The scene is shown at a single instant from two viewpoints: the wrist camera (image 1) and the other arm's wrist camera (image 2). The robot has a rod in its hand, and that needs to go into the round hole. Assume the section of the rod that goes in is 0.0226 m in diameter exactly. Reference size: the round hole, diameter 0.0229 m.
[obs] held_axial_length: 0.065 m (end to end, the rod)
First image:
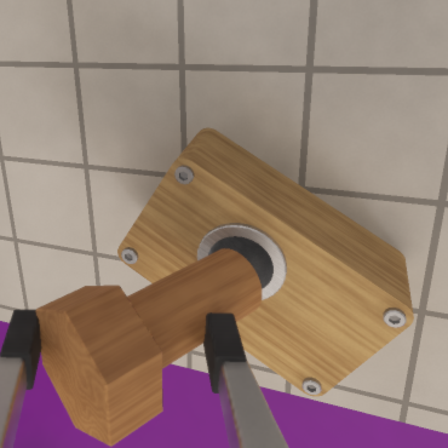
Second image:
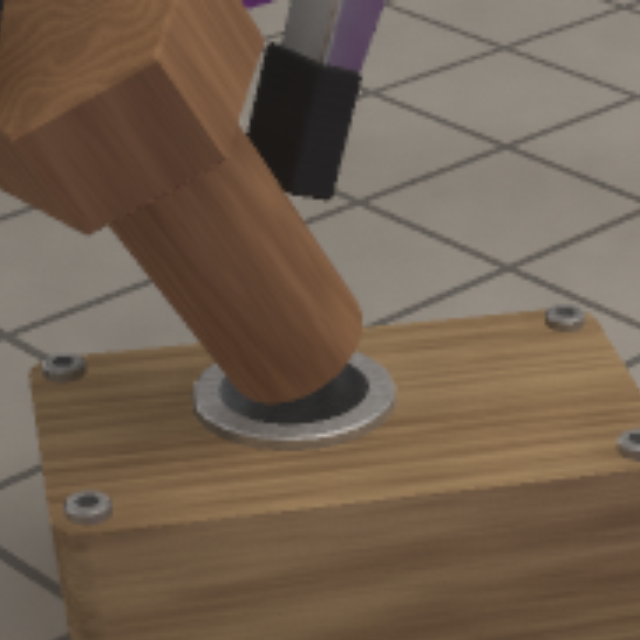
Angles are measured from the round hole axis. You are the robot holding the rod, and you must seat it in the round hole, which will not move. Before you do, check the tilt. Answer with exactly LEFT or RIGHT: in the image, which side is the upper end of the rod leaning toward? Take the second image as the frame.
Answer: LEFT
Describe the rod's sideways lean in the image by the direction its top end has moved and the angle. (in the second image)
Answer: Left, 24°
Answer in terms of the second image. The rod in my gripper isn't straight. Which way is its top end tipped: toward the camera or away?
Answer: Toward the camera.
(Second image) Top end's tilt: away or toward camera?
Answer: toward
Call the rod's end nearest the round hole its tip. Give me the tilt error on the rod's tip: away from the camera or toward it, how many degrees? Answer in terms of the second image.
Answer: Away from the camera, 20°
